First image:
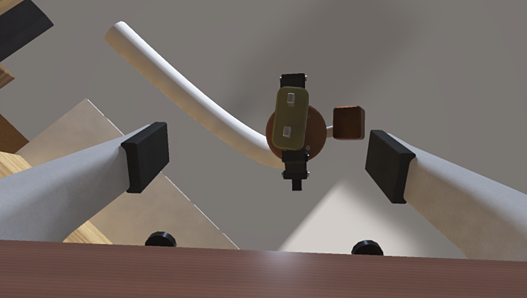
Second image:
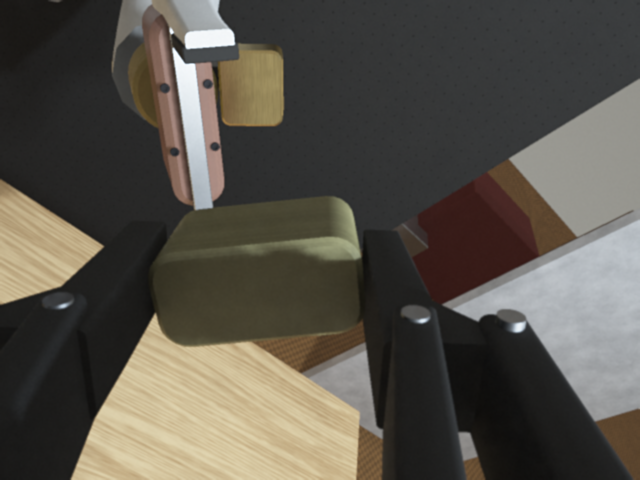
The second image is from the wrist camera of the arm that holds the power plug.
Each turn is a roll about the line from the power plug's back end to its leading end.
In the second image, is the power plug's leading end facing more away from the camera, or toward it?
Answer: away

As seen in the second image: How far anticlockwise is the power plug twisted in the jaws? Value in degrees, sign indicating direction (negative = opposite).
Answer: +8

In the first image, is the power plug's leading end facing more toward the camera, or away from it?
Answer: toward

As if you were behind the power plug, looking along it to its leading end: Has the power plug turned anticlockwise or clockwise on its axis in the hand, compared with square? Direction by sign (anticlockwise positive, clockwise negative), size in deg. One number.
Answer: +8

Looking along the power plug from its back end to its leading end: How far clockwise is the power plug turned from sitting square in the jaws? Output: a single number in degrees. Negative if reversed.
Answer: -8
